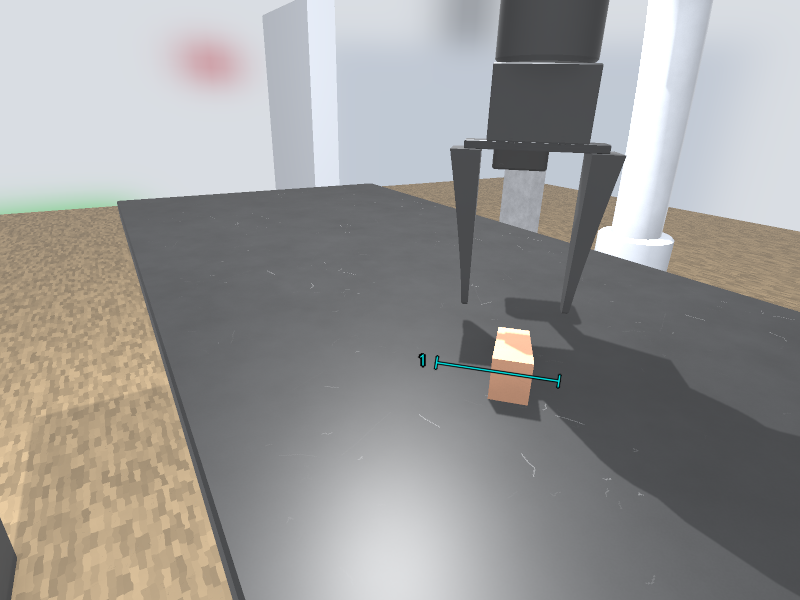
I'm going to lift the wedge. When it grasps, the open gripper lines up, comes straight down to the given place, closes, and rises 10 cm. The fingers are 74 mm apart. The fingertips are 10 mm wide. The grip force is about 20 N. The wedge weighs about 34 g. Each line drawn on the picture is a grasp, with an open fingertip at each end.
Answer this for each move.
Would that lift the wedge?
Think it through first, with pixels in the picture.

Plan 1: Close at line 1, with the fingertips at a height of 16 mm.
Open fingertips: (436, 362) and (558, 381)
Way in: clear.
The fingers overlap it by 12 mm from their tips.
Width at the pads: 24 mm
Once gripped, the pads press on it head-on.
Weight: about 34 g
Center of mass: (511, 359), 30 mm horizontally from the middle of where it's gripped
The pads can hold that.
Answer: Yes
